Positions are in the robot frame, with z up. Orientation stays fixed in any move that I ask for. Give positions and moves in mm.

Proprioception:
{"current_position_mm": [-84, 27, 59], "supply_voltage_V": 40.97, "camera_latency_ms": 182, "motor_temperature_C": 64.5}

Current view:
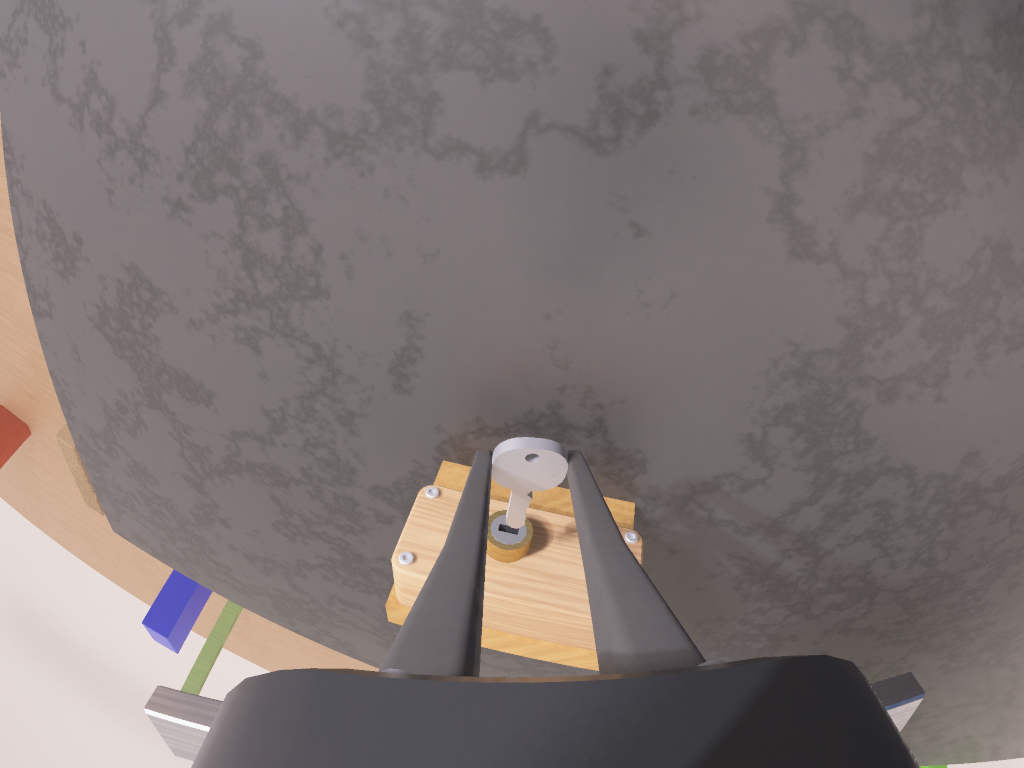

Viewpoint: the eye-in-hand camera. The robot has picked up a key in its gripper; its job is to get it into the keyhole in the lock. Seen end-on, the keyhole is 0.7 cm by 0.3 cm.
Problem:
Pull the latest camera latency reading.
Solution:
182 ms
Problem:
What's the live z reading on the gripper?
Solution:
59 mm
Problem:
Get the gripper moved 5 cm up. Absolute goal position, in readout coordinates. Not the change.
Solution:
[-84, 27, 109]
